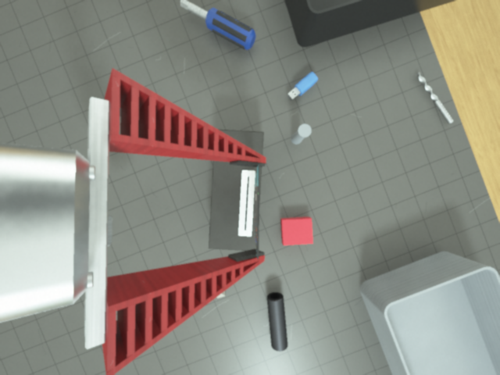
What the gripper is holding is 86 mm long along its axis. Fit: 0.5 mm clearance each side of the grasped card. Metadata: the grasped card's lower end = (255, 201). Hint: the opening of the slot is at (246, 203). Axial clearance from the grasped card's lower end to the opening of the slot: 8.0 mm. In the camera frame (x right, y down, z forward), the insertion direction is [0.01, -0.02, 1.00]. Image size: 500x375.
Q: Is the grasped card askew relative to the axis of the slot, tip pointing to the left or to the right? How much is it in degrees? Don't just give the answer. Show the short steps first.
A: Tip at (255, 201)
50 mm back along its center line: (256, 206)
If it were straight, that would be at (256, 207)
The difference has a component of 0.1 px to the right
At about 1.36 px/mm, that's 0.1 / 1.36 = 0.1 mm
Its tail end leans asin(0.1 / 50) = 0° that way
So: 0°
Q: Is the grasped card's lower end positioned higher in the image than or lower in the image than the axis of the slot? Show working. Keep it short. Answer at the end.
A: Tip at (255, 201), slot at (246, 203)
Gap along the axis ≈ 8.0 mm
Pushed straight in, it lands at (255, 201)
Its miss has a component of 2.2 px toward the top of the picture
Scale that way ≈ 0.99 px/mm
Offset = 2.2 / 0.99 = 2.2 mm
So: Higher
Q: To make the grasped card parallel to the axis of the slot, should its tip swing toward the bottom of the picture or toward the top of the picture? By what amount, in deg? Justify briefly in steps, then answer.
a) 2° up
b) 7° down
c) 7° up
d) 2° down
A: Tip at (255, 201)
50 mm back along its center line: (256, 206)
If it were straight, that would be at (256, 207)
The difference has a component of 1.9 px toward the top of the picture
At about 1.36 px/mm, that's 1.9 / 1.36 = 1.4 mm
Its tail end leans asin(1.4 / 50) = 2° that way, so its tip points toward the bottom of the picture
So: a
